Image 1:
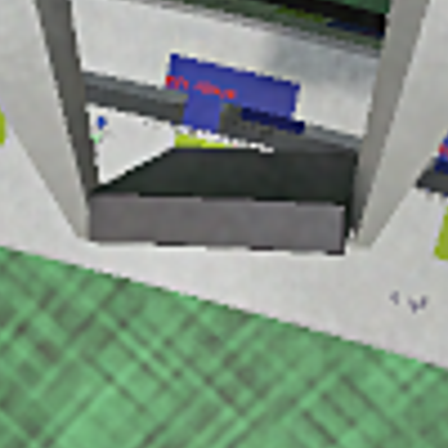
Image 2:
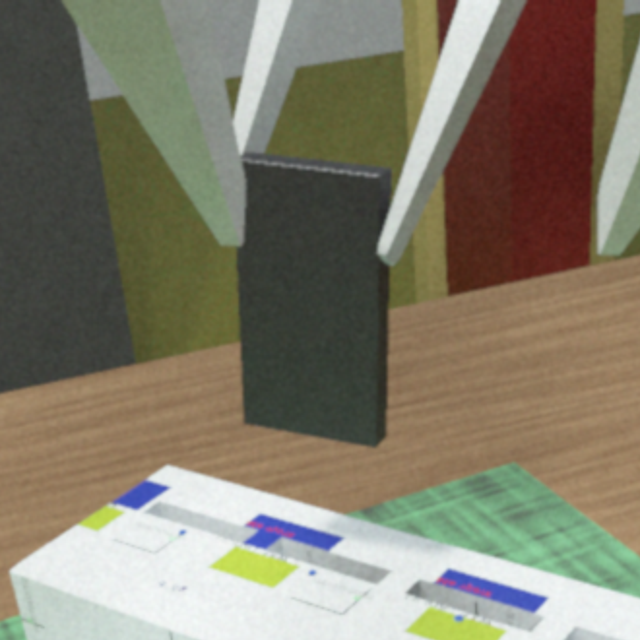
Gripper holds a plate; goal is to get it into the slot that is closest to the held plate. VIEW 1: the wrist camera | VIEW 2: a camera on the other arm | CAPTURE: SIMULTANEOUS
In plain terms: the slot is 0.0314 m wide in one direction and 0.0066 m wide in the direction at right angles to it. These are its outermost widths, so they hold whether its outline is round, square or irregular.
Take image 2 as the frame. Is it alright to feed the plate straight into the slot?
Not yet. Tilt the plate's back end 4 degrees left, pivoting on its tip. Twist it 12 degrees clockwise, as seen from its back end. Then guide it straight in.
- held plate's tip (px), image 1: x=268, y=167
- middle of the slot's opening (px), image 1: x=298, y=138
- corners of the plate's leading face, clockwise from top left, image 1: x=174, y=145, x=364, y=154, x=362, y=191, x=174, y=182
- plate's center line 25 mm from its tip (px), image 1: x=248, y=187
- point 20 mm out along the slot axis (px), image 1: x=281, y=154
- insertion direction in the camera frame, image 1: [0.24, -0.45, 0.86]
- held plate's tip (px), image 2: x=314, y=430
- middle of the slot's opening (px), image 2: x=327, y=560
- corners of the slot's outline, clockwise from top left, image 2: x=264, y=550, x=281, y=537, x=393, y=570, x=377, y=585
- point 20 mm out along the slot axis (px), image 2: x=320, y=484
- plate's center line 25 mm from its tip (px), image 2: x=313, y=320
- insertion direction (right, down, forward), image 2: [0.07, 0.83, 0.55]
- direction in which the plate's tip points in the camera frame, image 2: [-0.01, 0.85, 0.52]
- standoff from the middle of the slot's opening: 33 mm
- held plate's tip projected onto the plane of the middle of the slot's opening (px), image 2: x=327, y=560
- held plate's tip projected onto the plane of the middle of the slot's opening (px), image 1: x=298, y=138
